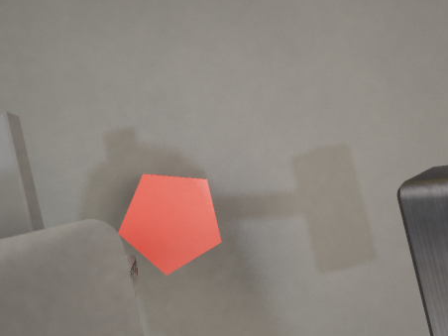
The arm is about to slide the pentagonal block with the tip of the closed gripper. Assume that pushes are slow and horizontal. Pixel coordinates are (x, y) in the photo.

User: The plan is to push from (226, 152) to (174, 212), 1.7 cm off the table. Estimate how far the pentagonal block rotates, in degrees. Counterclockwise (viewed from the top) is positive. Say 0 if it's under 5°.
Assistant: 0
